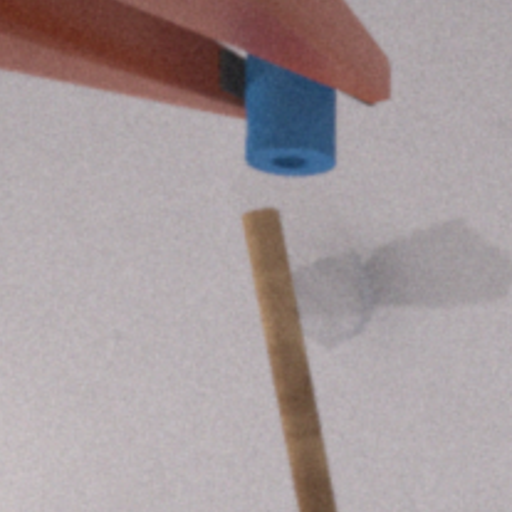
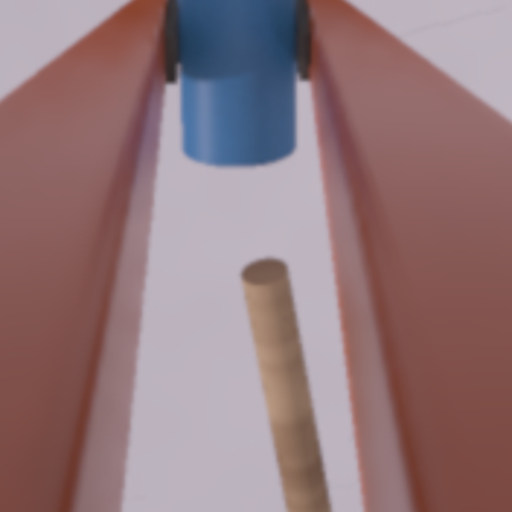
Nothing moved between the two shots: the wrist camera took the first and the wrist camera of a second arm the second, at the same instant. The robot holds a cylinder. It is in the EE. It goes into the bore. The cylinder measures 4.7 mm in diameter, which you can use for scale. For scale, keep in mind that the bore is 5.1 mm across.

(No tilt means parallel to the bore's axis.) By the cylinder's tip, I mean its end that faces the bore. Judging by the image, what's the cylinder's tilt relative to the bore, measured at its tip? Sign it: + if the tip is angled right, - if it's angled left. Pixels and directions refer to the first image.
-11°
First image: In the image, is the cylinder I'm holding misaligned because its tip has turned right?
No
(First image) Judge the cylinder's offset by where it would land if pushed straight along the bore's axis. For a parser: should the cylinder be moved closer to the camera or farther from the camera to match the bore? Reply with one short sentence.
It should be moved farther from the camera.
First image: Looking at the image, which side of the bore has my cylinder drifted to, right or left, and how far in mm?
Left, 3.8 mm
